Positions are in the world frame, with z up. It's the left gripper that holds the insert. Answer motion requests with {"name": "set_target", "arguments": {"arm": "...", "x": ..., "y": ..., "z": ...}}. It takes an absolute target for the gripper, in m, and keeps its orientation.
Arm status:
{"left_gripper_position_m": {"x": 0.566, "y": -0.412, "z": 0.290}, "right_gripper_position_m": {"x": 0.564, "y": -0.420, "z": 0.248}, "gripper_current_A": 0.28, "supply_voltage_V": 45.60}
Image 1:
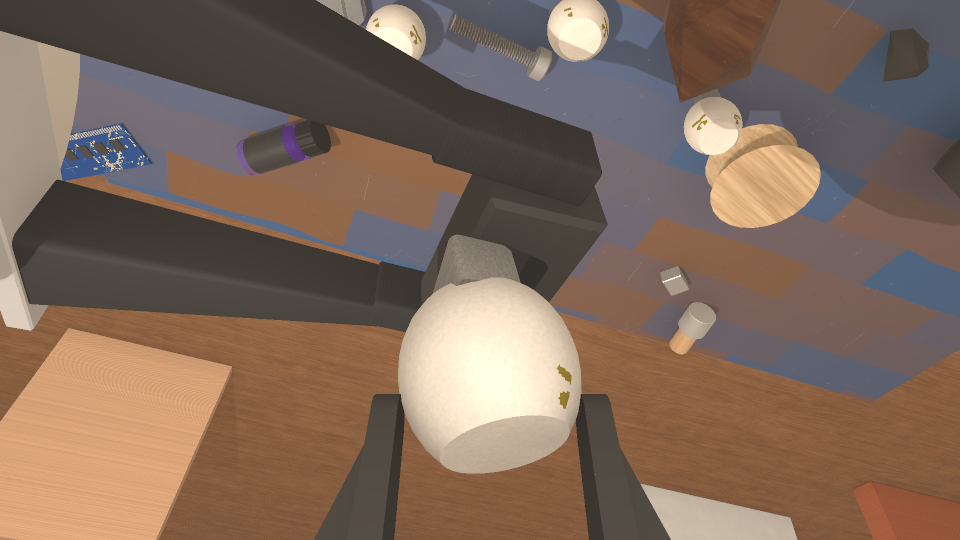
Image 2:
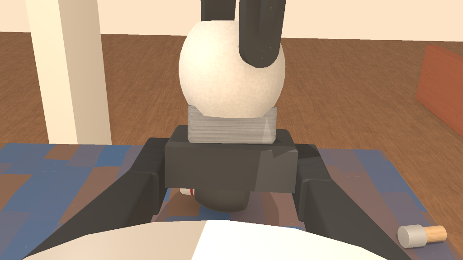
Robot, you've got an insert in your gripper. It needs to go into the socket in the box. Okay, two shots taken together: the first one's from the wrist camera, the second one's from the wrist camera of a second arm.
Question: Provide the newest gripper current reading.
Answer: 0.28 A
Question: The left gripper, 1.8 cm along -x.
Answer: {"name": "set_target", "arguments": {"arm": "left", "x": 0.548, "y": -0.412, "z": 0.290}}
